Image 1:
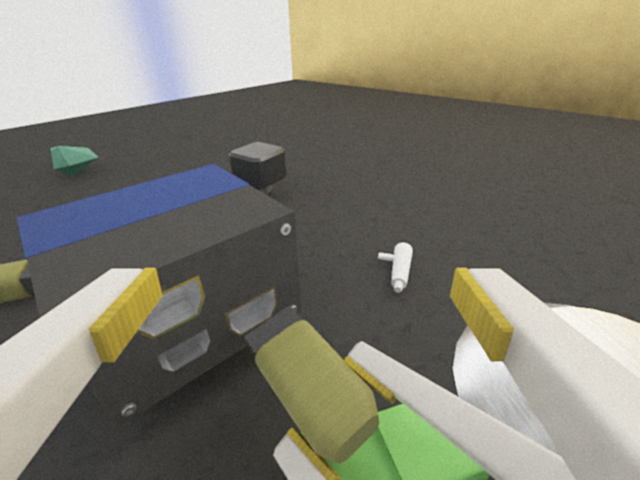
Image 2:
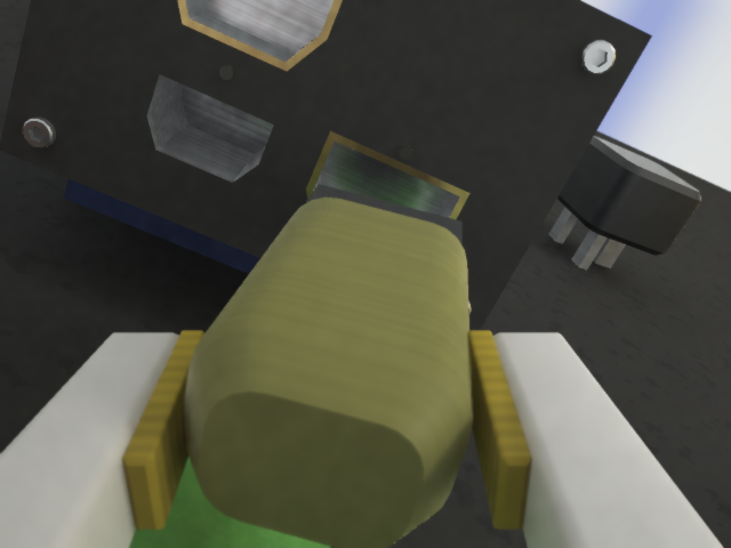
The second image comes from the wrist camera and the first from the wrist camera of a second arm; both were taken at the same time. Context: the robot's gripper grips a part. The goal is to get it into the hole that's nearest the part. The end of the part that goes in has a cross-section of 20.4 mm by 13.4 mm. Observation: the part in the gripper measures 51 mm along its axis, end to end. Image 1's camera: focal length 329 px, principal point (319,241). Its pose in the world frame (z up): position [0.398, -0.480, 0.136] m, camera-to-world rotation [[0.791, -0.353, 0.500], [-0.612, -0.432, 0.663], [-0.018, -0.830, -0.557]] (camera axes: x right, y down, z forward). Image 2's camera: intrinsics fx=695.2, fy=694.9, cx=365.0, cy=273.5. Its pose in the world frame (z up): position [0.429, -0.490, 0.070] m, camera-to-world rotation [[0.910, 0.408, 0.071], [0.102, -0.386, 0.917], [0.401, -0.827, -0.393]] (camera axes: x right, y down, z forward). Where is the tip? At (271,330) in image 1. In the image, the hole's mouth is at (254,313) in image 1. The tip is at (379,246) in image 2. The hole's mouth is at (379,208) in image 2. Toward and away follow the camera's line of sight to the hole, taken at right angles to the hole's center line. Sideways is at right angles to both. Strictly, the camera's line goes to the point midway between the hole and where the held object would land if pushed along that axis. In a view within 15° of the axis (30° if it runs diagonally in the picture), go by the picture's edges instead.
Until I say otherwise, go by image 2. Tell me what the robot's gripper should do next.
Swing the part's rear end 4° to the right, pivoting on its tip. Turn it 11° clockwise, as seen from its rear end. Shift the part 2 mm toward the viewer. Then push it straight in.
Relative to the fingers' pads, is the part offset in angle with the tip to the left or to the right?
right
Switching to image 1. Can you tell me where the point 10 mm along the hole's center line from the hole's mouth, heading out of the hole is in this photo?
(267,327)
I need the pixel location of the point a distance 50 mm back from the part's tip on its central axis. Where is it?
(356,436)
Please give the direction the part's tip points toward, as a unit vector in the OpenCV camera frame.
[-0.59, -0.44, 0.68]
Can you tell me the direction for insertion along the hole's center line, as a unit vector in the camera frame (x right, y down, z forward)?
[-0.66, -0.41, 0.63]
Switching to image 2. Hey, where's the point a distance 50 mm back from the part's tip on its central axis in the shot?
(310,467)
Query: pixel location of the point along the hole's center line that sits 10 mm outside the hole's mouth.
(377,231)
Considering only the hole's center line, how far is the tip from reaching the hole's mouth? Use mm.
11 mm
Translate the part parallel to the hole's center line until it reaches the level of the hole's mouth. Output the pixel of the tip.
(381,219)
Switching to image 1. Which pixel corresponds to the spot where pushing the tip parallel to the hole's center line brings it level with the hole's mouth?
(256,314)
